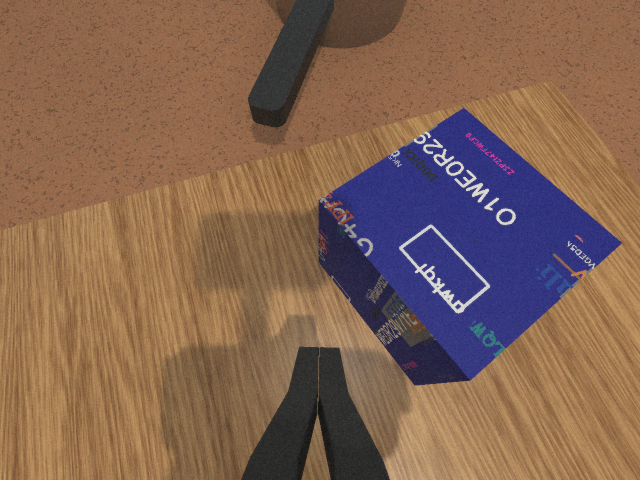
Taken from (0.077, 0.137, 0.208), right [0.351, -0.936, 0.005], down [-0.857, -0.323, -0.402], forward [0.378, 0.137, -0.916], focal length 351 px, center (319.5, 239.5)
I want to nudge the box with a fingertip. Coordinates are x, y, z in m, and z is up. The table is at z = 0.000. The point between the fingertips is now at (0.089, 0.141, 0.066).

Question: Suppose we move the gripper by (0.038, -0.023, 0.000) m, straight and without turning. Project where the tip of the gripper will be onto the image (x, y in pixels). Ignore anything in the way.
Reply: (401, 289)

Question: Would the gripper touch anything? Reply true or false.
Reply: true
